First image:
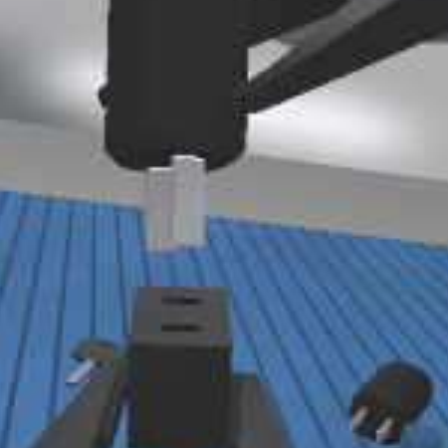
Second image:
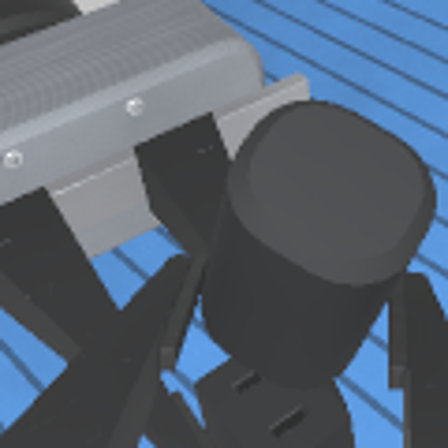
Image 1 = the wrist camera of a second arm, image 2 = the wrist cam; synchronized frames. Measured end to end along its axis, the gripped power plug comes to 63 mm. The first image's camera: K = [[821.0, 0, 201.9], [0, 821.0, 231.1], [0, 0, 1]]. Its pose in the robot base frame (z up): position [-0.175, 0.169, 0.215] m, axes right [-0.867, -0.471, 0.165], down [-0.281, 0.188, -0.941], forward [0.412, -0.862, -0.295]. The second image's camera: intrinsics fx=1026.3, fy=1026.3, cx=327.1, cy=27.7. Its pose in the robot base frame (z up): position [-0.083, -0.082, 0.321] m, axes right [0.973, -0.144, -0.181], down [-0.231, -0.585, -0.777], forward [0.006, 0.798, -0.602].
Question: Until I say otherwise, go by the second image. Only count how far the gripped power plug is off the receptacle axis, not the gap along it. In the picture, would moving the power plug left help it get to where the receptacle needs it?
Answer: Yes

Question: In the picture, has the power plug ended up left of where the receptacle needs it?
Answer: No

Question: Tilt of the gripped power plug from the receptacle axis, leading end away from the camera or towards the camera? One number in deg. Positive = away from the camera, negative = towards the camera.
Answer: +23

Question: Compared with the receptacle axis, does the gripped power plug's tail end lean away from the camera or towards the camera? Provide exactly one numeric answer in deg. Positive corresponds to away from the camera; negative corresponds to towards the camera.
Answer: -23

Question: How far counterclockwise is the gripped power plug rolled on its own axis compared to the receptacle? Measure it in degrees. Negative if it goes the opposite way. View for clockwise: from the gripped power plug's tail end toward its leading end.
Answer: +25

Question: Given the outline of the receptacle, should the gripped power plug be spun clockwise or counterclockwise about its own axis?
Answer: Clockwise

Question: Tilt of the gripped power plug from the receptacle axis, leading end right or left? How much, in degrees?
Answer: 12° left

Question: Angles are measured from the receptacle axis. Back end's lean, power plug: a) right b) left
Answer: a

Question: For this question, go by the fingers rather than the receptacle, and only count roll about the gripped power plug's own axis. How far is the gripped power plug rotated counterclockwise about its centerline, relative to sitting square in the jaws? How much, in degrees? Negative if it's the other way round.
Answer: -24
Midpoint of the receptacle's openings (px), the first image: (181, 313)
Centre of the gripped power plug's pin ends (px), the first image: (173, 248)
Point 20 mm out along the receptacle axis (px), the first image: (184, 218)
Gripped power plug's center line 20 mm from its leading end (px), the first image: (175, 147)
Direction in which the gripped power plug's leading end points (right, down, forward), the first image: [-0.01, 0.99, -0.12]
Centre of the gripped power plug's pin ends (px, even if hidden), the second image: (270, 346)
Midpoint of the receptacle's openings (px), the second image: (270, 399)
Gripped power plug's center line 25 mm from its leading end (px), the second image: (292, 291)
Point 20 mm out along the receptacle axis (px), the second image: (256, 327)
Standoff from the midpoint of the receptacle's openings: 13.6 mm
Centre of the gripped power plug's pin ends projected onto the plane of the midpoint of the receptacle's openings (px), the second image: (279, 394)
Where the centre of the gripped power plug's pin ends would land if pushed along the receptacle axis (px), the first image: (170, 313)
